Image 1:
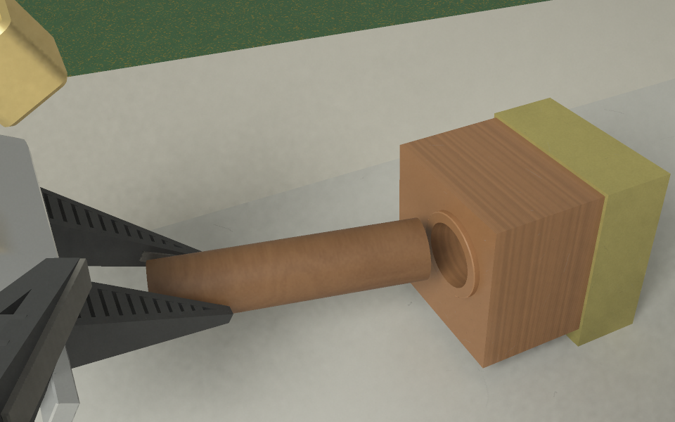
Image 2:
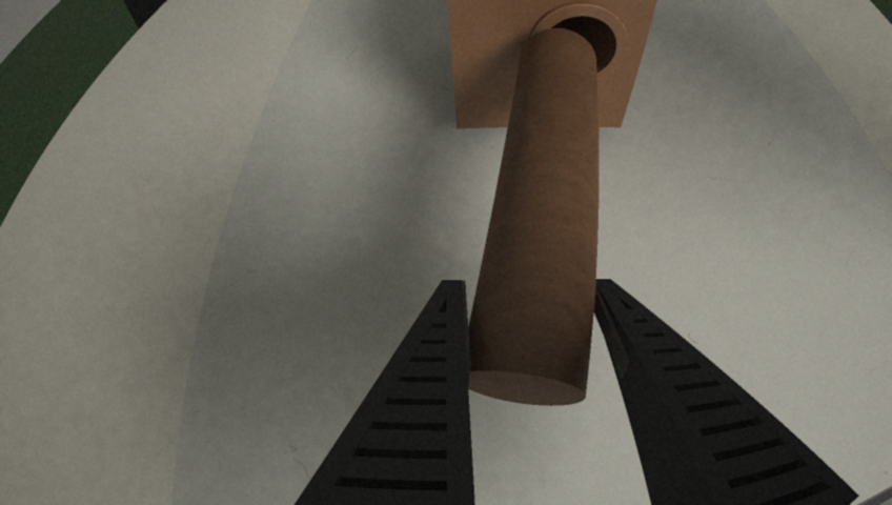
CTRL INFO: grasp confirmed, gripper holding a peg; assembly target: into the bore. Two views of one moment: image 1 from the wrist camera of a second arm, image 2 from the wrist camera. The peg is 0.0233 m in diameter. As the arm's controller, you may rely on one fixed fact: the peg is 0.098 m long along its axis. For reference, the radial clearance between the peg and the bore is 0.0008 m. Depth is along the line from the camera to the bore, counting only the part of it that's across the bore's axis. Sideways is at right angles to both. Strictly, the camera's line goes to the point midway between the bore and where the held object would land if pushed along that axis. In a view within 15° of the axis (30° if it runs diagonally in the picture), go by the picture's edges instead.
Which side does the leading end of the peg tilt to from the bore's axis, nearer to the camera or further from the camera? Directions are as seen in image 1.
nearer
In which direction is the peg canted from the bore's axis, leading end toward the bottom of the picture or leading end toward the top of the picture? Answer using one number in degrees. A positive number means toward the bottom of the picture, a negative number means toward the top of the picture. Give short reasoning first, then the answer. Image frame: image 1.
Leading end at [420, 248]
50 mm back along its center line: [286, 271]
If it were straight, that would be at [295, 291]
The difference has a component of 22.5 px toward the top of the picture
At about 2.85 px/mm, that's 22.5 / 2.85 = 7.9 mm
Its tail end leans asin(7.9 / 50) = 9° that way, so its leading end points toward the bottom of the picture
So: 9
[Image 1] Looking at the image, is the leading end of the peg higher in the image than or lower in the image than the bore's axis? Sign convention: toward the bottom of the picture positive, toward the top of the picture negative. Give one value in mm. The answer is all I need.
-5.5
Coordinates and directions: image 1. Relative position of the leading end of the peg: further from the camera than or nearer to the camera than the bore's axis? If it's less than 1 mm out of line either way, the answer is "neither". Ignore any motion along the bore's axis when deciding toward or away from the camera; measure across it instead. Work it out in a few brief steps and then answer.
Image 1: leading end at [420, 248], bore at [448, 255]
Image 2: leading end at [558, 60], bore at [579, 48]
Let g be the gap along the axis, d the offset away from image 1's camera, and s the offset downward in image 1
s ≈ -5.5 mm
In image 1 it looks 8.7 mm out along the axis: 0.9 g + 0.43 d = 8.7
In image 2 it looks -7.5 mm across the axis (right is positive): -0.95 d + 0.32 s = -7.5
Solving: g = 6.8 mm, d = 6.0 mm
So: further
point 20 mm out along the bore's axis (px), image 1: [400, 272]
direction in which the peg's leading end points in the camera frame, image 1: [0.97, -0.15, 0.17]
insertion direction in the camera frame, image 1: [0.91, -0.28, 0.32]
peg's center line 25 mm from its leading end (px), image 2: [554, 112]
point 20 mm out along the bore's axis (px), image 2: [593, 87]
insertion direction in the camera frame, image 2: [0.00, -0.87, 0.49]
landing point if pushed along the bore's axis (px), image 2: [554, 48]
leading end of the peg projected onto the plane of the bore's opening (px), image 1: [436, 243]
